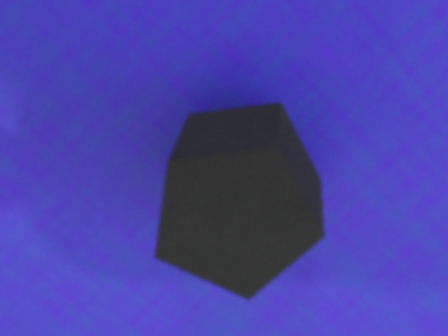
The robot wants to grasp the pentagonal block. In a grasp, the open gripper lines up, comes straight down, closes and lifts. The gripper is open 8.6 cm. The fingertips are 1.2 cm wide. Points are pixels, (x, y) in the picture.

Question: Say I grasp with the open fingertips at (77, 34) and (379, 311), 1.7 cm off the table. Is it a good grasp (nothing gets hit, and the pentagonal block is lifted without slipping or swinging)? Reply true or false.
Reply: true
